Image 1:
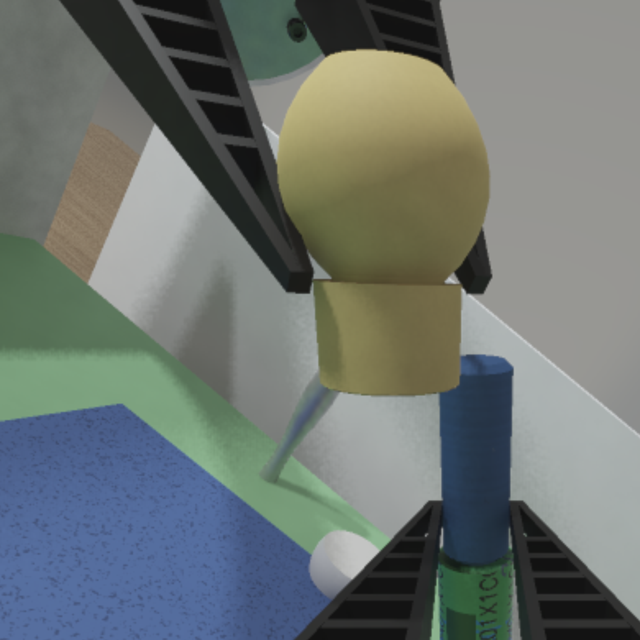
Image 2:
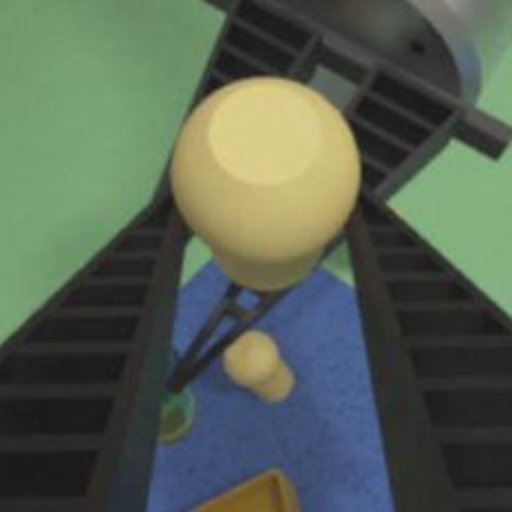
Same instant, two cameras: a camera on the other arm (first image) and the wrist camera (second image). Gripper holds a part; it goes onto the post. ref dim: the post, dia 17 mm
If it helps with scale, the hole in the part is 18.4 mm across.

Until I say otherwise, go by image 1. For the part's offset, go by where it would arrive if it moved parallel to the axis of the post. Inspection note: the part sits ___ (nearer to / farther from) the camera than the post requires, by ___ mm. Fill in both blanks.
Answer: Nearer to, 30.4 mm
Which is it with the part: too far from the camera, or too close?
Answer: Too close to the camera, 30.4 mm.
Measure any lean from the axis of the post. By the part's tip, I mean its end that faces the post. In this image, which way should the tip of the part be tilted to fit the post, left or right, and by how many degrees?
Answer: Right, 2 degrees
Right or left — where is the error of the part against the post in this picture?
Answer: Left
